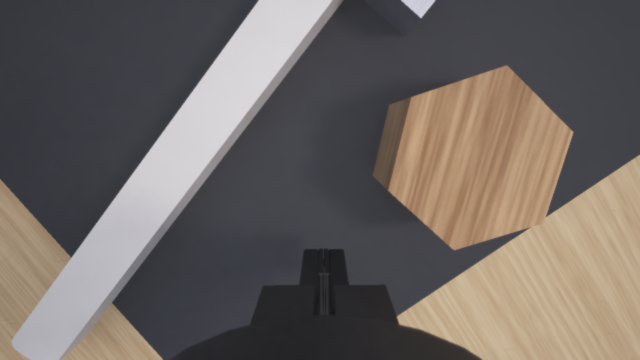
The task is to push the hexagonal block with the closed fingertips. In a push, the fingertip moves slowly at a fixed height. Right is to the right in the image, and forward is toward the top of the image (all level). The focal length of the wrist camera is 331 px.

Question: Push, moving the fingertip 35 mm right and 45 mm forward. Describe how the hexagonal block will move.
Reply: It slides, and turns clockwise by about 20° (seen from above).

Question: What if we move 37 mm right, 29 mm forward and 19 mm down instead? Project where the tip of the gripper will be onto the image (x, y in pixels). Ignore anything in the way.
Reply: [396, 198]

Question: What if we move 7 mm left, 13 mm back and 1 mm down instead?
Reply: [308, 293]
